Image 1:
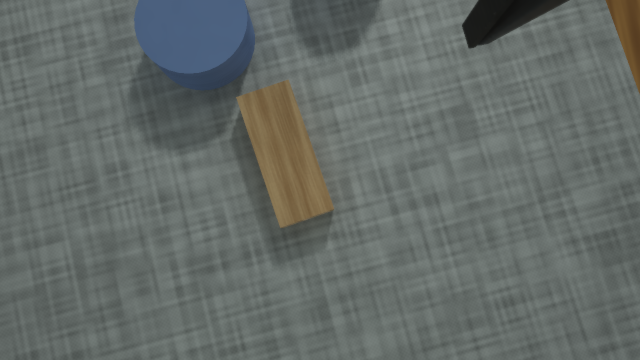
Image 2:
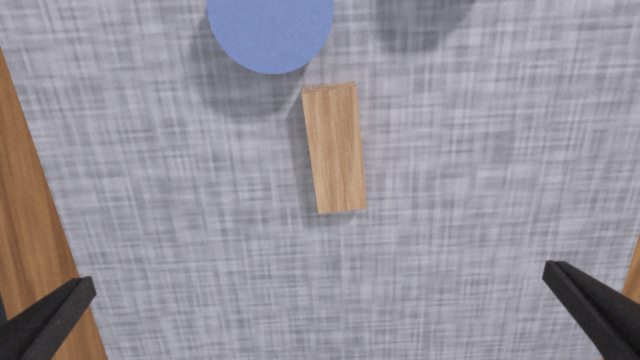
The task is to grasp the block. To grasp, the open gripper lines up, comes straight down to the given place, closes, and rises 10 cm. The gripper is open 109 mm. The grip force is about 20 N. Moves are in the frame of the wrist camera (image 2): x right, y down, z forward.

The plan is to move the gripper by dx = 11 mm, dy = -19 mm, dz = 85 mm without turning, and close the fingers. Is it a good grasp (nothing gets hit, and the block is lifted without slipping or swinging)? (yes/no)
yes
